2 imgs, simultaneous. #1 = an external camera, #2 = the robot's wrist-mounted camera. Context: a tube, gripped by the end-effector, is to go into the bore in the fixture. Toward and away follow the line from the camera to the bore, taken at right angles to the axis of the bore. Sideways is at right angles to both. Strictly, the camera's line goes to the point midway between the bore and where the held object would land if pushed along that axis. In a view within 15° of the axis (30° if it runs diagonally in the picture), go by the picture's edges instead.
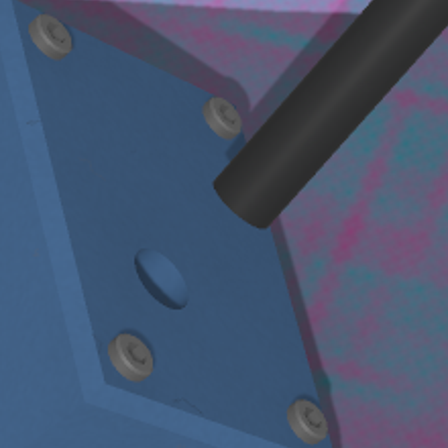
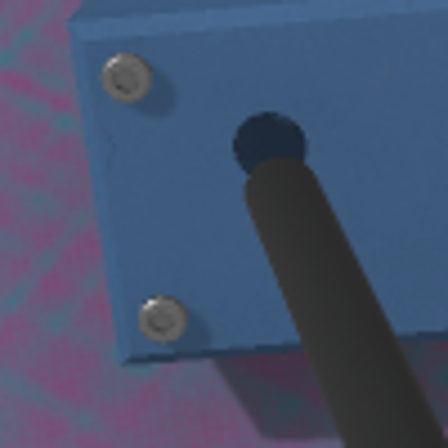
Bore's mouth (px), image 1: [161, 279]
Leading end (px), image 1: [240, 204]
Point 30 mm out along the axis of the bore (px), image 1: [373, 115]
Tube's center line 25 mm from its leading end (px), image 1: [403, 20]
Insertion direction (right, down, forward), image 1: [-0.76, 0.47, 0.45]
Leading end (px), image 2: [281, 192]
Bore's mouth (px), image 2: [270, 147]
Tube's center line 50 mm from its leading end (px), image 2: [372, 394]
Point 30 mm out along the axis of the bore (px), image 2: [227, 250]
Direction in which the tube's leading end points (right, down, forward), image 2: [-0.25, -0.29, 0.92]
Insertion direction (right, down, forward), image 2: [0.00, -0.30, 0.95]
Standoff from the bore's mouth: 11.2 mm
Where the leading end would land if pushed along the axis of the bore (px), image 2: [295, 156]
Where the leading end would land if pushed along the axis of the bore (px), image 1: [164, 263]
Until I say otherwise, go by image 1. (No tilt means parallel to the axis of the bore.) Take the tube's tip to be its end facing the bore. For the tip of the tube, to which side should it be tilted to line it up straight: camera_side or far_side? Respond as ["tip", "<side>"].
["tip", "far_side"]
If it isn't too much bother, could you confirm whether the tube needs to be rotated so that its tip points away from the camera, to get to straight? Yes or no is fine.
Yes
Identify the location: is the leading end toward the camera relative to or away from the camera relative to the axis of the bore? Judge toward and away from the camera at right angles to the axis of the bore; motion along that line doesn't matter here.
Away
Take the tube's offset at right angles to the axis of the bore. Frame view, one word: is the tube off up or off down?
up
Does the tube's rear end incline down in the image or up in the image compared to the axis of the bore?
Up
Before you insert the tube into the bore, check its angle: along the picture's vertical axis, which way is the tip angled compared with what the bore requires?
Down
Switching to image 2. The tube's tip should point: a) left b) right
b
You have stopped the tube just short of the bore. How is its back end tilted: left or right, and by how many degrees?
Right, 13.5°
